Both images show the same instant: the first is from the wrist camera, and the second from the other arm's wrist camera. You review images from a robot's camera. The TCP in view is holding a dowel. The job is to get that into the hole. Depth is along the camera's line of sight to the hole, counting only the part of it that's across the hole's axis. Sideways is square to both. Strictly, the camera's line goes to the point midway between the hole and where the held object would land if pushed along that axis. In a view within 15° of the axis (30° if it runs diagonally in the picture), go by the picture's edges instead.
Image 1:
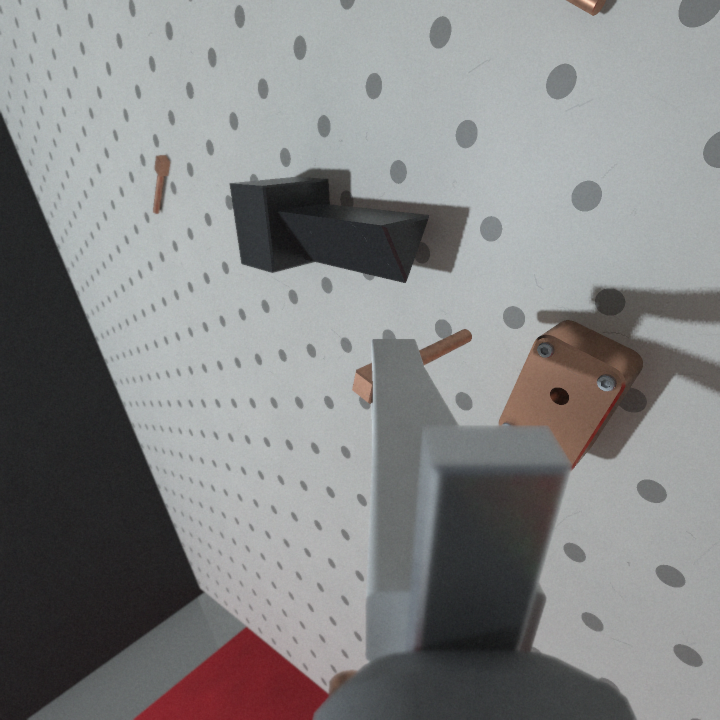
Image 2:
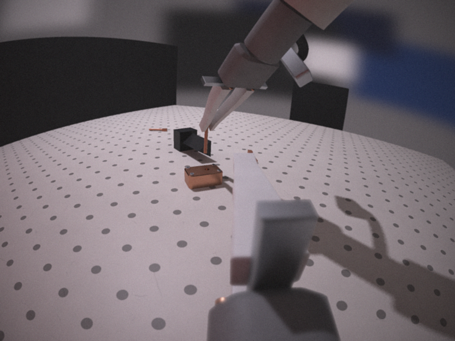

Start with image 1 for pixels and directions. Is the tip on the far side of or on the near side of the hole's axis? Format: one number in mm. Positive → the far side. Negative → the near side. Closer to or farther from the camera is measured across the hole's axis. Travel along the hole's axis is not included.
8.0

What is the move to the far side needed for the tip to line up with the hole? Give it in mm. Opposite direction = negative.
-8.0

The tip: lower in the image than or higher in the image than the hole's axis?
Higher

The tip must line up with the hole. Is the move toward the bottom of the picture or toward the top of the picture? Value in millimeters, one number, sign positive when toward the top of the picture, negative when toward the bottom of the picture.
-38.3

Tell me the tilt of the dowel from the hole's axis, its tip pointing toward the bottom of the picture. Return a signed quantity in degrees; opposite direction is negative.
1

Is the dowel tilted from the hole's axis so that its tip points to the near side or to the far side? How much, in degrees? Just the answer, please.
Far side, 1 deg

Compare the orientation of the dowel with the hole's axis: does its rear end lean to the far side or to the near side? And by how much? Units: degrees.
Near side, 1 deg

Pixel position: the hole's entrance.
[559, 396]

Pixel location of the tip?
[466, 335]

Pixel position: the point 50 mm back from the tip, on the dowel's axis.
[379, 378]

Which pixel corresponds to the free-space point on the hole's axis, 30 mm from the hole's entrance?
[521, 430]

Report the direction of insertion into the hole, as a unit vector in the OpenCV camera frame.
[0.70, -0.33, 0.63]

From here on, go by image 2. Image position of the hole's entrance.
[207, 169]

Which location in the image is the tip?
[205, 152]

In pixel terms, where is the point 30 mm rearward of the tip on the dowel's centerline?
[206, 134]

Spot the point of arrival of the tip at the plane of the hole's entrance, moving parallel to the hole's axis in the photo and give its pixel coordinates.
[205, 159]

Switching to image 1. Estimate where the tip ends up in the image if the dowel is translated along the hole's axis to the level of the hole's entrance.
[482, 326]

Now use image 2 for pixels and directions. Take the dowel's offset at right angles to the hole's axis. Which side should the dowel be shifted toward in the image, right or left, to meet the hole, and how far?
Right, 3.2 mm

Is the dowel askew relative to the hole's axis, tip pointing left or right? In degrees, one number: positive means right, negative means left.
-1
